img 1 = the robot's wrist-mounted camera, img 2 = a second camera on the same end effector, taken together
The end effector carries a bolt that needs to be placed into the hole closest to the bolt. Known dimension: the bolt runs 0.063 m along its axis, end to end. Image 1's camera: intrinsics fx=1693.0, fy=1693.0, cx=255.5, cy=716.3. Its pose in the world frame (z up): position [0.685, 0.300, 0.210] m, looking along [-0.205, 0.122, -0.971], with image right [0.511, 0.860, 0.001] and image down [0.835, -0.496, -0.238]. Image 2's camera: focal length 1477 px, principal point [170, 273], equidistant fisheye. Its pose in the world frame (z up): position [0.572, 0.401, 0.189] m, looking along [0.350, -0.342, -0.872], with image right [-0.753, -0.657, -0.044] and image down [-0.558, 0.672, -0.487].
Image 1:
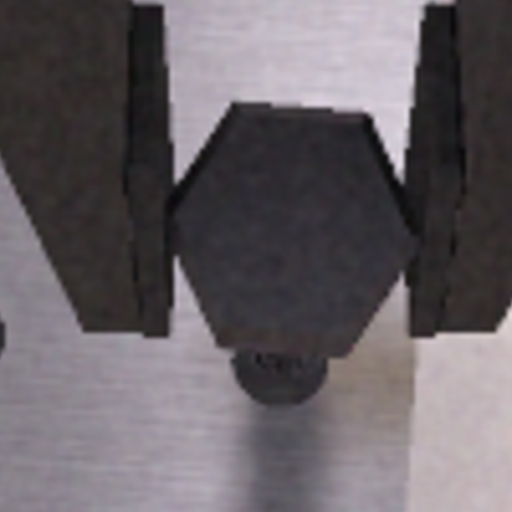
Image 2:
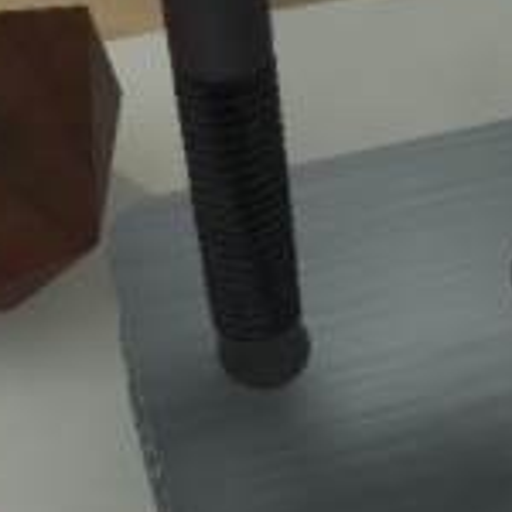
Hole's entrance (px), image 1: [280, 362]
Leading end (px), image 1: [289, 328]
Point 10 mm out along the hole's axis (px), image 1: [281, 318]
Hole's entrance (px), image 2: [263, 346]
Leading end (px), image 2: [256, 316]
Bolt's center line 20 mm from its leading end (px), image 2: [237, 166]
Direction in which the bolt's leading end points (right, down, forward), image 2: [0.13, 0.75, 0.65]
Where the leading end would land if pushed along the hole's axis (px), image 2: [256, 349]
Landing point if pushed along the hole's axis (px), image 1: [288, 361]

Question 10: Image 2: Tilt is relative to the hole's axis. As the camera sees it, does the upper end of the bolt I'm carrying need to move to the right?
Yes

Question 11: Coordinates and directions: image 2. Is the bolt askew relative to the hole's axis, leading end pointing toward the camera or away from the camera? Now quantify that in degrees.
19.7° toward

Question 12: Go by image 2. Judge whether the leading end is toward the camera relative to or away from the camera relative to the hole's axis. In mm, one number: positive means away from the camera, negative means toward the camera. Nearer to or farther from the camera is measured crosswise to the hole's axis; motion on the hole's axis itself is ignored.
0

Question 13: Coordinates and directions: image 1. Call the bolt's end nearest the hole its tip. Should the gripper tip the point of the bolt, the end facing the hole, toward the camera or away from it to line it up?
Toward the camera

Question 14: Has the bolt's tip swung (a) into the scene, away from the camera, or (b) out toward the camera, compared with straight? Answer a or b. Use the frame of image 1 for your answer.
a
